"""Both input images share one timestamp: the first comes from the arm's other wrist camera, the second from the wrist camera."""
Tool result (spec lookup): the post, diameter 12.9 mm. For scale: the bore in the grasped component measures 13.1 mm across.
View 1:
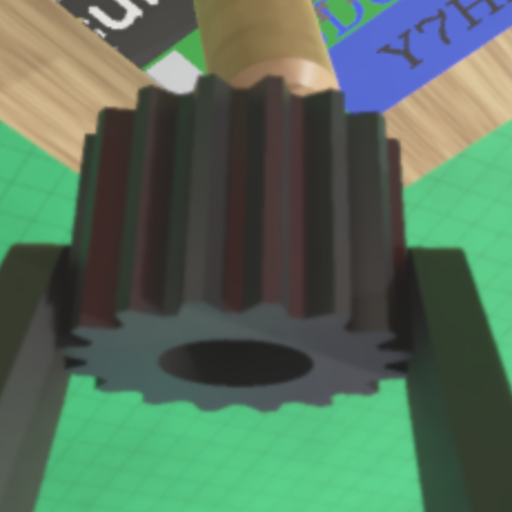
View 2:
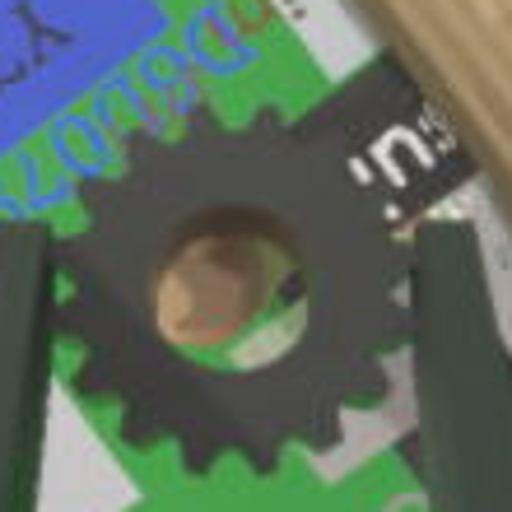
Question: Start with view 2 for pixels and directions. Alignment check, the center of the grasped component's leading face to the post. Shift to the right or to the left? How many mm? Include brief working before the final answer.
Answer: Leading end at (232, 309), post at (192, 280)
Gap along the axis ≈ 5.4 mm
Pushed straight on, it lands at (243, 295)
Its miss has a component of 51.2 px to the right
Scale that way ≈ 11.0 px/mm
Offset = 51.2 / 11.0 = 4.7 mm
Answer: 4.7 mm left
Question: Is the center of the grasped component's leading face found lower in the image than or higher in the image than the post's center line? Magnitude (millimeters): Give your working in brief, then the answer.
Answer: Leading end at (232, 309), post at (192, 280)
Gap along the axis ≈ 5.4 mm
Pushed straight on, it lands at (243, 295)
Its miss has a component of 13.7 px toward the bottom of the picture
Scale that way ≈ 10.94 px/mm
Offset = 13.7 / 10.94 = 1.3 mm
Answer: 1.3 mm lower
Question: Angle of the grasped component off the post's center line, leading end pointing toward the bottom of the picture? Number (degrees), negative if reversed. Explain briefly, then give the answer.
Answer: Leading end at (232, 309)
10 mm back along its center line: (232, 298)
If it were straight, that would be at (210, 335)
The difference has a component of 36.3 px toward the top of the picture
At about 11.79 px/mm, that's 36.3 / 11.79 = 3.1 mm
Its back end leans asin(3.1 / 10) = 18° that way, so its leading end points toward the bottom of the picture
Answer: 18
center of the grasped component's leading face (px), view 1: (242, 154)
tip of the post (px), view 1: (281, 119)
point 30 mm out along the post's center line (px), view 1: (348, 383)
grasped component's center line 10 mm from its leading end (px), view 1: (239, 256)
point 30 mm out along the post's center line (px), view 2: (115, 360)
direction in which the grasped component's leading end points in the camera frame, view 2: [0.00, 0.12, 0.99]
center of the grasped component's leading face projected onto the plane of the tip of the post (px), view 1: (234, 115)
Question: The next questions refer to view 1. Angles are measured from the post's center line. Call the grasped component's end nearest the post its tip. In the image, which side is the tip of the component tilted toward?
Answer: Right
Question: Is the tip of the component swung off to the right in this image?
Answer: Yes.
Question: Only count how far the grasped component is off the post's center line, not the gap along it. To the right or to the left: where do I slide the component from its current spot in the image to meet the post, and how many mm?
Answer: To the right, 4.4 mm
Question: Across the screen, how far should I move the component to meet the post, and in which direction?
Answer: 4.4 mm to the right
